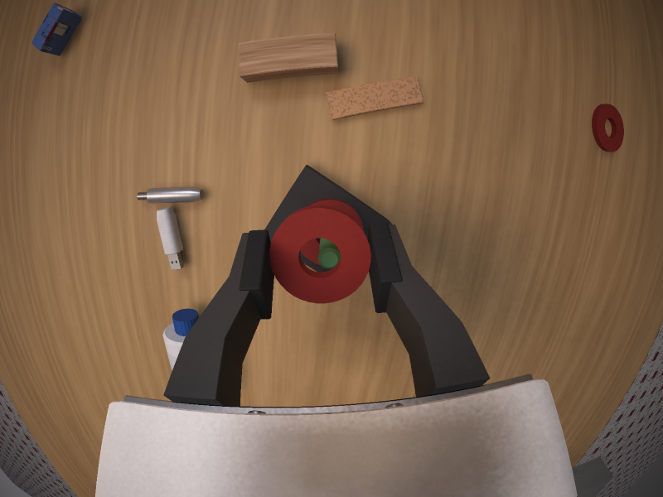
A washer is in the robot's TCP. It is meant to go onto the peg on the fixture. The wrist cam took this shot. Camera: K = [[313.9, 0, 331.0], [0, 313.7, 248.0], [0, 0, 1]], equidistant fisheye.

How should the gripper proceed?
Tilt the washer's back end 2° to the right, pivoting on its leading end. Shift the washer 4.0 mm to the right and 5.9 mm away from the viewer. Then push it straight on.
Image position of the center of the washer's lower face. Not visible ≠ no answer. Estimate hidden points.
[320, 253]
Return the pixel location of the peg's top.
[329, 259]
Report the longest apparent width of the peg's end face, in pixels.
17 px
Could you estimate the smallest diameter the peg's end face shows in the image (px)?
16 px
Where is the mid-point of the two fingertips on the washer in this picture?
[319, 244]
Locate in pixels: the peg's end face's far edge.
[329, 267]
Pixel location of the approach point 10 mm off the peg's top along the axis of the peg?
[329, 267]
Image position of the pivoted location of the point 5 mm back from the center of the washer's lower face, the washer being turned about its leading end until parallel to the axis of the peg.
[320, 257]
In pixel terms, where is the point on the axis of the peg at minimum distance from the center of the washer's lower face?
[329, 267]
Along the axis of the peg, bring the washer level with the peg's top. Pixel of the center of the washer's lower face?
[321, 246]
